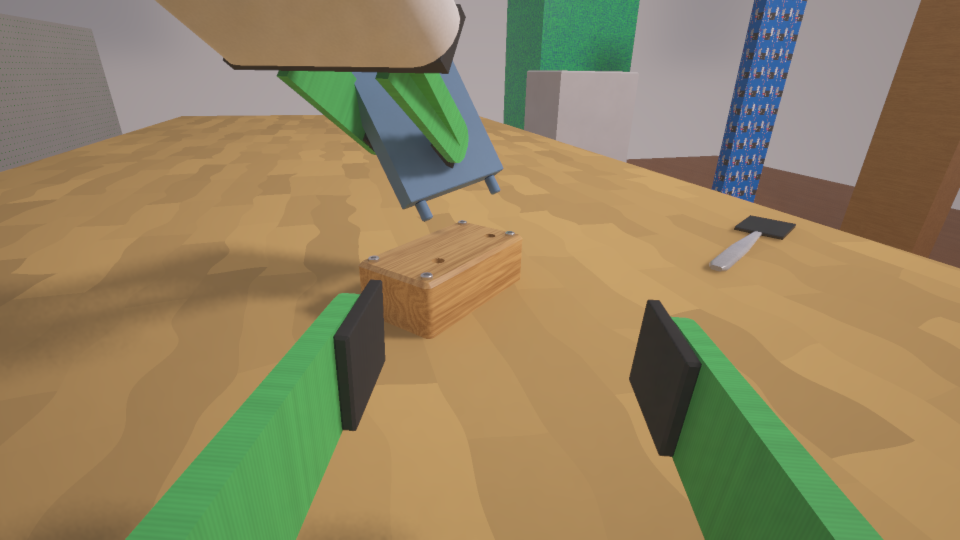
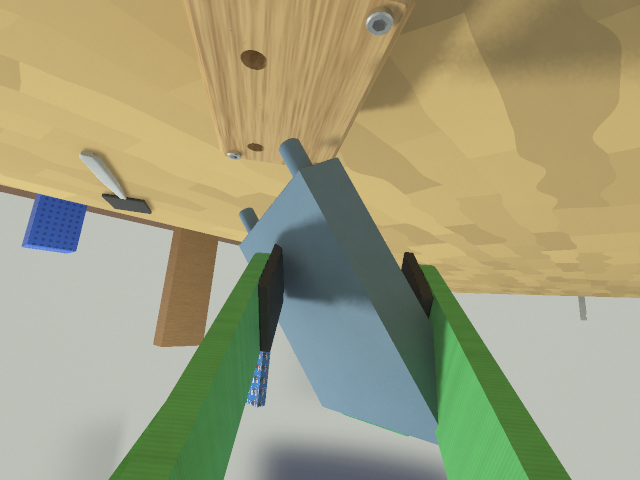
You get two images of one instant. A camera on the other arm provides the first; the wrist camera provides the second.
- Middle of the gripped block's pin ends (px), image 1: [464, 205]
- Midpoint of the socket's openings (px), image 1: [465, 247]
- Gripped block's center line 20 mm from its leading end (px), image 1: [445, 166]
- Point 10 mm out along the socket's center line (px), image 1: [465, 227]
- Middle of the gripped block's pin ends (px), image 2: [262, 183]
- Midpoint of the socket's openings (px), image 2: [255, 113]
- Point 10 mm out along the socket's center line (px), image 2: [250, 146]
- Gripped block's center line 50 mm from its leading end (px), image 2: [348, 345]
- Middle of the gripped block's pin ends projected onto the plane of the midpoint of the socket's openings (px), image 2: [269, 123]
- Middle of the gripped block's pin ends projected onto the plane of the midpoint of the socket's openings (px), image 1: [464, 243]
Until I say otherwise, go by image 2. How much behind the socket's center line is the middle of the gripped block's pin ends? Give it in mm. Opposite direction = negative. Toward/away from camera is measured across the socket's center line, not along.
4
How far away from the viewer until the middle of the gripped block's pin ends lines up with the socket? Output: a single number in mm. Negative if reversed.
-4
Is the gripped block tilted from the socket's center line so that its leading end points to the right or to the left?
Left
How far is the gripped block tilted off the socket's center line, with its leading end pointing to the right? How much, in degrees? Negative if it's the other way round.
-34
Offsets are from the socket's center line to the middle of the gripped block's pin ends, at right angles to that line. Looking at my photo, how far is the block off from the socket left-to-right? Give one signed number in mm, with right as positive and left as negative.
+4 mm
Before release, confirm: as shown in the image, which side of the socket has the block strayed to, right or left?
Right
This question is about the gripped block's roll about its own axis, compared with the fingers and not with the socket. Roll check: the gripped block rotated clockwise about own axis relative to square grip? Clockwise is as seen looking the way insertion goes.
Yes
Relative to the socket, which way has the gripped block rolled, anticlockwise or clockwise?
Clockwise
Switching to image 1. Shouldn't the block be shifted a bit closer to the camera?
Yes
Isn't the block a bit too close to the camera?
No
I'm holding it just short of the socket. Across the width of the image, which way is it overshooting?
To the left.
